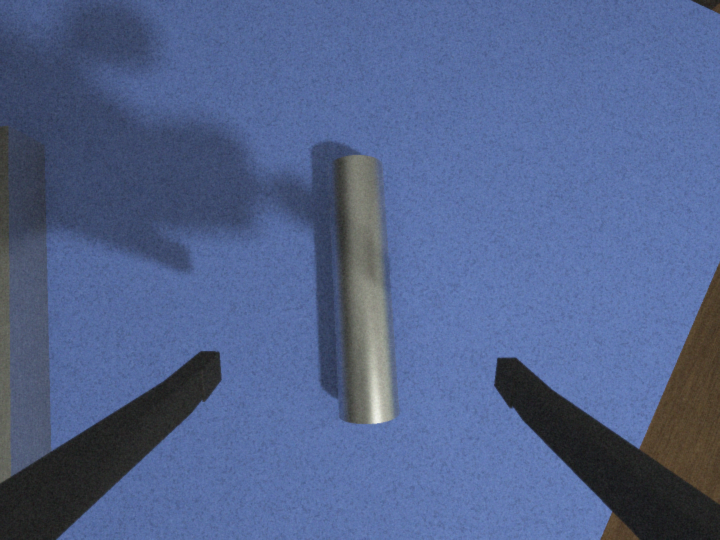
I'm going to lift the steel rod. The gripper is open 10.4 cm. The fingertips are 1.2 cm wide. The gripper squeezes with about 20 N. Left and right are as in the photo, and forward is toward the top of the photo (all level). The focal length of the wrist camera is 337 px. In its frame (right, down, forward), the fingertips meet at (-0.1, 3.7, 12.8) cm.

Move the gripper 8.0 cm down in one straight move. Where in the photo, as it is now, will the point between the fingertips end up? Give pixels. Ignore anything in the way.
(358, 347)

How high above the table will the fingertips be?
-0.5 cm

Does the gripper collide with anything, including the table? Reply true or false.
true
